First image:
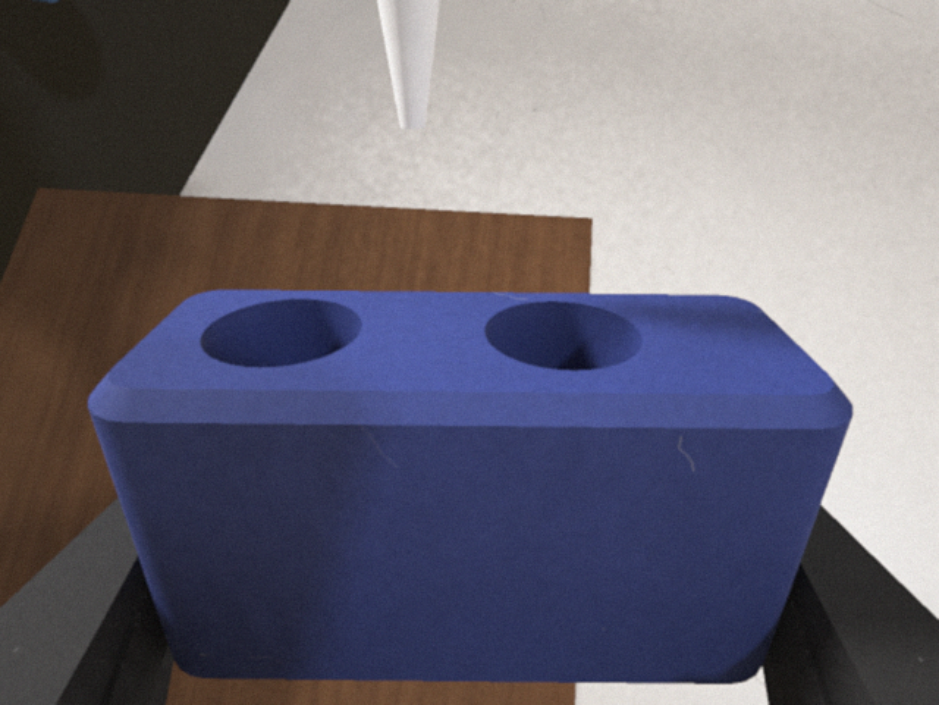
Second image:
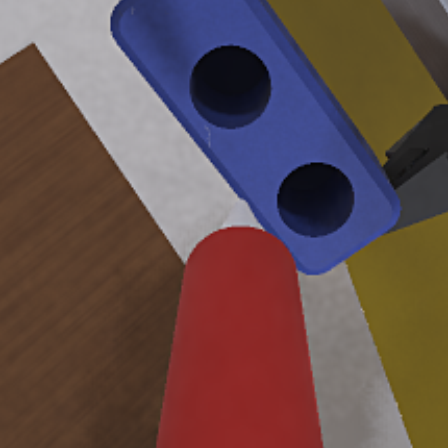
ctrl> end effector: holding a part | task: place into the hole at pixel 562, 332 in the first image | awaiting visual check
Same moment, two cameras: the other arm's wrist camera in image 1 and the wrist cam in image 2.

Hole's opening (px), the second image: x=230, y=87
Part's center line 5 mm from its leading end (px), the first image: x=410, y=66
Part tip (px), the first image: x=412, y=127
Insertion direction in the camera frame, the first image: [-0.01, 0.88, 0.47]
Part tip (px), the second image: x=241, y=205
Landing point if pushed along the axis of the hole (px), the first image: x=418, y=295

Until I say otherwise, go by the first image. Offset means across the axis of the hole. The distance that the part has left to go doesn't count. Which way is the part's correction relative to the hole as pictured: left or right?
Right

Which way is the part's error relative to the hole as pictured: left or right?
Left
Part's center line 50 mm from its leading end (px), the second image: x=240, y=344

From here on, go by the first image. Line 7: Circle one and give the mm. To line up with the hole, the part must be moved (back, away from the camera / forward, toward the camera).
Forward, toward the camera, 7.8 mm

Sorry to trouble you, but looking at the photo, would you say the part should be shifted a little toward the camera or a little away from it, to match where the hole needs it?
toward
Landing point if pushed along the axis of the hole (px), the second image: x=241, y=177
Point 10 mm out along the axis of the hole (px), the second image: x=229, y=99
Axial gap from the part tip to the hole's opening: 16.5 mm
